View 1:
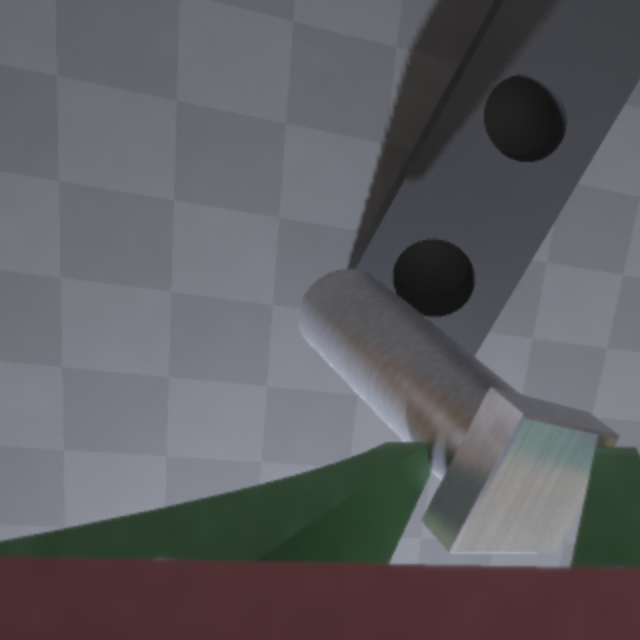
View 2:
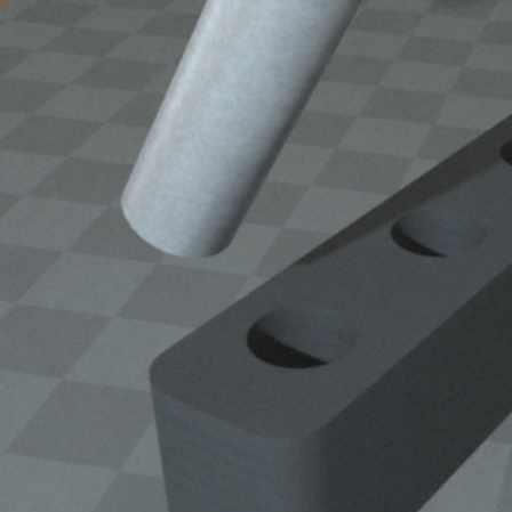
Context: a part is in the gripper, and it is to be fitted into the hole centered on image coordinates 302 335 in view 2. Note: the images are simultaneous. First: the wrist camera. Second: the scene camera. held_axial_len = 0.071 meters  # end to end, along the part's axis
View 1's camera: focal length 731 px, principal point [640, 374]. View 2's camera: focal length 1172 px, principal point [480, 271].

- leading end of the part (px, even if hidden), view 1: [340, 307]
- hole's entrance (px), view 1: [434, 278]
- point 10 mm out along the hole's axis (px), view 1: [436, 288]
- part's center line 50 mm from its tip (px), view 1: [467, 423]
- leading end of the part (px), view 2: [176, 221]
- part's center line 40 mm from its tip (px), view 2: [265, 40]
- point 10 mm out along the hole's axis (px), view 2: [299, 288]
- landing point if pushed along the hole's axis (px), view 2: [189, 333]
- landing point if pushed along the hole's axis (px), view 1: [348, 281]

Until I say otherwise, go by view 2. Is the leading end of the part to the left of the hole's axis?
yes

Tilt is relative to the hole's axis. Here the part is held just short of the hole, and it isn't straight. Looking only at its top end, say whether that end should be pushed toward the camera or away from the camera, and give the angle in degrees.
Away from the camera, 17.2°

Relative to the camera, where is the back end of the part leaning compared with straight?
Toward the camera

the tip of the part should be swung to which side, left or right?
right

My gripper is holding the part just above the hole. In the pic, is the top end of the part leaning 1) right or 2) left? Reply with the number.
1

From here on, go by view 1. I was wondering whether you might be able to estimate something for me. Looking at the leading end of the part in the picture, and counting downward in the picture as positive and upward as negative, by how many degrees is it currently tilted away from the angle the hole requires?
-11.4°

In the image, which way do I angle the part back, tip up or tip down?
Tip down
